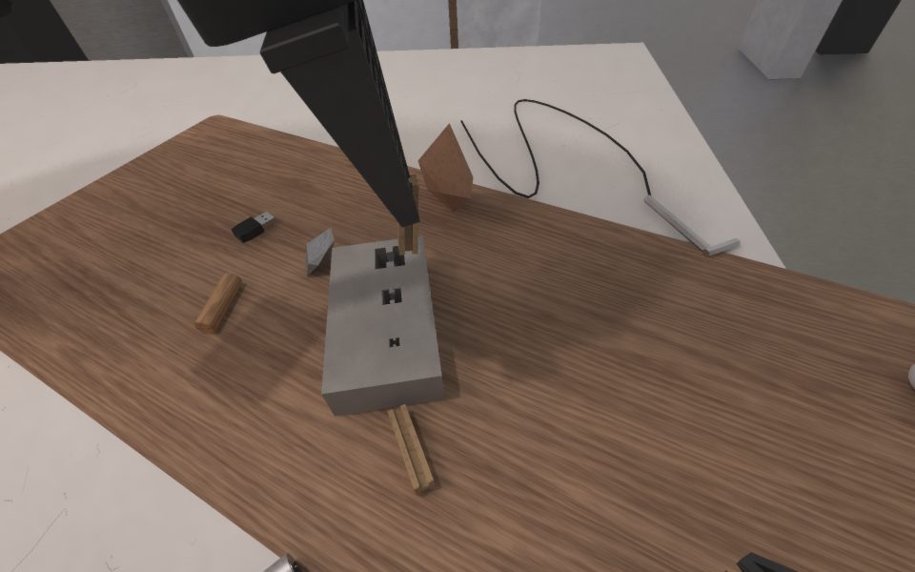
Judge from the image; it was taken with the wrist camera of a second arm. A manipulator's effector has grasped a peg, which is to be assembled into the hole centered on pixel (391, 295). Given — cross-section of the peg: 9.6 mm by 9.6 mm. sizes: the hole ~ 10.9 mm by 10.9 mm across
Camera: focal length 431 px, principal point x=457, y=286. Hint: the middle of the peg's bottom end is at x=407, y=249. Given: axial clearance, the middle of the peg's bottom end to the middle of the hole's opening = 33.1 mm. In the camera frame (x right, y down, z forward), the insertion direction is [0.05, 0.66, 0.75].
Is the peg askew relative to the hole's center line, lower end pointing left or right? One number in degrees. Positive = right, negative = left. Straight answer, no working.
-7.7
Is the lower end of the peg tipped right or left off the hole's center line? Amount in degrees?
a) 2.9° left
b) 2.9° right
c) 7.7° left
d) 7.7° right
c
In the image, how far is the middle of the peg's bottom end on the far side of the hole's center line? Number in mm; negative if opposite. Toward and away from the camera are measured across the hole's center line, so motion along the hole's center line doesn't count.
0
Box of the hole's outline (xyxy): [382, 288, 401, 303]
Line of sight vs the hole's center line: 41.9°
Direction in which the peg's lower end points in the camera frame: [-0.07, 0.71, 0.70]
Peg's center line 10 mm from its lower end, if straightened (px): x=405, y=234
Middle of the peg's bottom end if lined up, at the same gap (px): x=381, y=255
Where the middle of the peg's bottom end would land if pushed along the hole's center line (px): x=415, y=290
